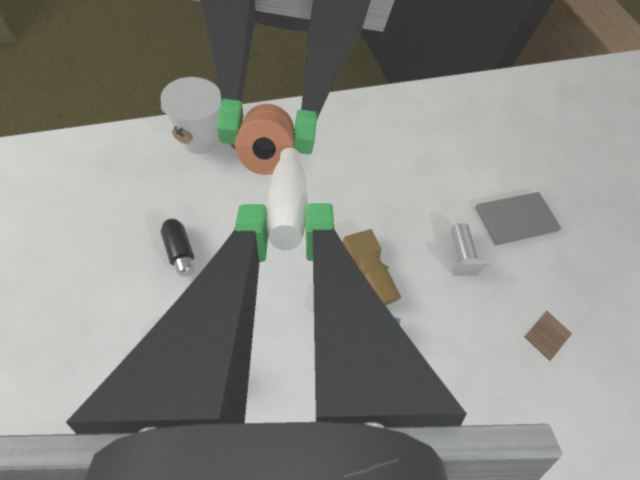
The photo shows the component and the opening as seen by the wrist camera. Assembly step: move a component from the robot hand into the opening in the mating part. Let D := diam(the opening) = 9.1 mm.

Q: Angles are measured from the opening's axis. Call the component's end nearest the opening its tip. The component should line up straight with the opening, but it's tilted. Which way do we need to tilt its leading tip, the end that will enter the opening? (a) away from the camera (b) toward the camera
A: a
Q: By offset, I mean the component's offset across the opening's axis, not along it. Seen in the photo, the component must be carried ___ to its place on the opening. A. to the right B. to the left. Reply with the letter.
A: B
